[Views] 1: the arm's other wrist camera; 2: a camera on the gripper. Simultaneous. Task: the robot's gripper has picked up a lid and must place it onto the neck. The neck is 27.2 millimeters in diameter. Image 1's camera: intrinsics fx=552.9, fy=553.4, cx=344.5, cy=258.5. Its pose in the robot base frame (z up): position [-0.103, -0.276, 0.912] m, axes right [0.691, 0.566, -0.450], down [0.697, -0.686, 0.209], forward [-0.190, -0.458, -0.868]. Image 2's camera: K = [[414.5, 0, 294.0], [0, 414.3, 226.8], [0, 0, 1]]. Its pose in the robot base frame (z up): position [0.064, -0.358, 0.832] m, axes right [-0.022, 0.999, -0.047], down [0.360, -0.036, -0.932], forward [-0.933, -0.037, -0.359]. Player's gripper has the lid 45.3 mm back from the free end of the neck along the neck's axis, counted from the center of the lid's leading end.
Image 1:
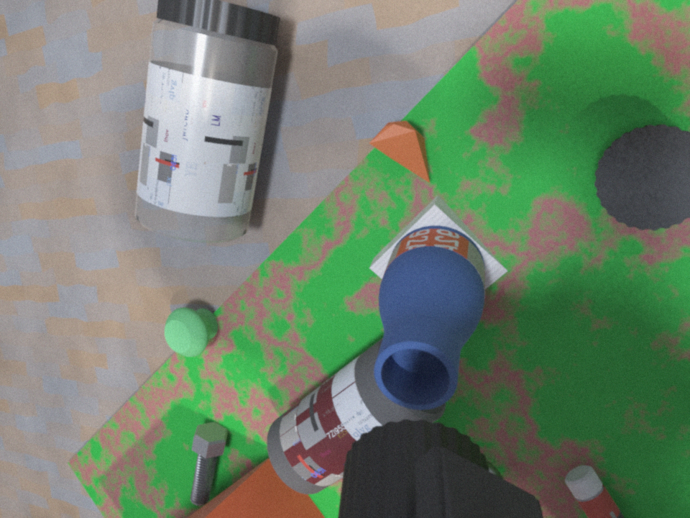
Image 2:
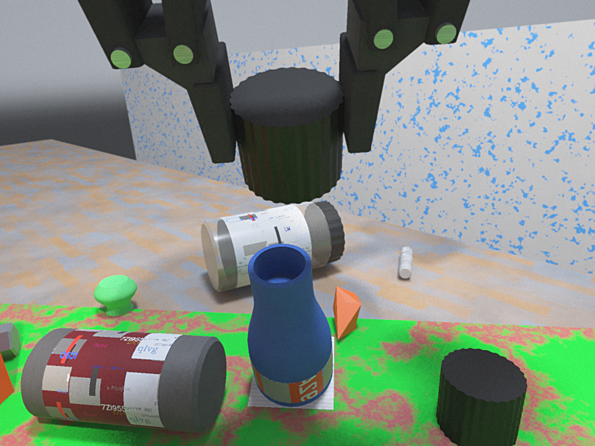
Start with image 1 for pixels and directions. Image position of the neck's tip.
(414, 377)
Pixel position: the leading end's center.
(415, 470)
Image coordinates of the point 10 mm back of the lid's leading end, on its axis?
(415, 507)
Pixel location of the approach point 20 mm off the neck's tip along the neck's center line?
(406, 419)
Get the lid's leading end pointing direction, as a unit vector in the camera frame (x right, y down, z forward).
[0.10, -0.50, 0.86]
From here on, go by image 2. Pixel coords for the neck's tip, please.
(279, 263)
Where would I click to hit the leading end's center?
(292, 170)
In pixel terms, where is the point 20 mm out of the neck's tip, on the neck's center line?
(274, 227)
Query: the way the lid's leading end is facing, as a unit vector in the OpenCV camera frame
[0.05, 0.68, 0.73]
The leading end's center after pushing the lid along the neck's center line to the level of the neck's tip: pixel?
(300, 263)
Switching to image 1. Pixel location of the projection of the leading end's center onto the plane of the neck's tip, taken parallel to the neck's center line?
(432, 361)
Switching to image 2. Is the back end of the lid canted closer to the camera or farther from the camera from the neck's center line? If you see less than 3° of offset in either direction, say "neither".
Closer
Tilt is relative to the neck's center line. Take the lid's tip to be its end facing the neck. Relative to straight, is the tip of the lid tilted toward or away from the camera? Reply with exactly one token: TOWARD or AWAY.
AWAY
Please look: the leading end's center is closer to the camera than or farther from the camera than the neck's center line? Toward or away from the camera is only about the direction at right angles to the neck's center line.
Closer
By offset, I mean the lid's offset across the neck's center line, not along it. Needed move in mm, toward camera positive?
-0.9 mm
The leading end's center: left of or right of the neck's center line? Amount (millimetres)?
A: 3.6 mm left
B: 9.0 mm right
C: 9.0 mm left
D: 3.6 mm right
B
